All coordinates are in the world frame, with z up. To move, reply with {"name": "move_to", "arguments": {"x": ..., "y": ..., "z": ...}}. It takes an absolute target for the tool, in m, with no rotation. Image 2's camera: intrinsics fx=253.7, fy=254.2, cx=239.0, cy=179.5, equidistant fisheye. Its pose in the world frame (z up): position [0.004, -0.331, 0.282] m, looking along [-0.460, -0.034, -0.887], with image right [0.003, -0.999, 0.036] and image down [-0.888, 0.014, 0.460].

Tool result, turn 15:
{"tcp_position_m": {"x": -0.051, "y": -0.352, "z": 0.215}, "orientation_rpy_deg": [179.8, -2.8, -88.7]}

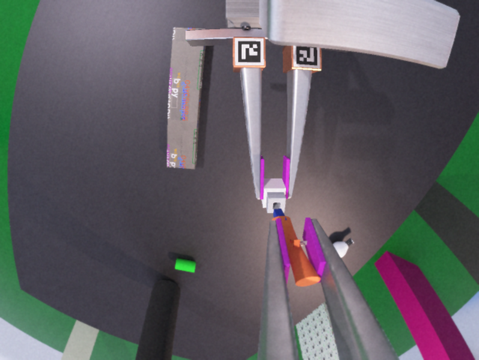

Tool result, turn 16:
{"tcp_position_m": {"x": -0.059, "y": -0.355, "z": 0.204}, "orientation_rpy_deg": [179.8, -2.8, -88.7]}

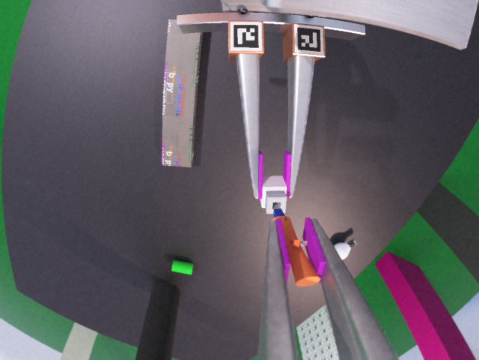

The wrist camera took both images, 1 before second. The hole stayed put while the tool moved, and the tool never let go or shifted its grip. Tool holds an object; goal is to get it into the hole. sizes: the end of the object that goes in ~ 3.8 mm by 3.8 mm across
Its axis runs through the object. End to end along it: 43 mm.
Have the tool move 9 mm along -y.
{"name": "move_to", "arguments": {"x": -0.059, "y": -0.364, "z": 0.204}}

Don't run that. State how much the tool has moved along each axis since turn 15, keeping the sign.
{"x": -0.008, "y": -0.003, "z": -0.011}
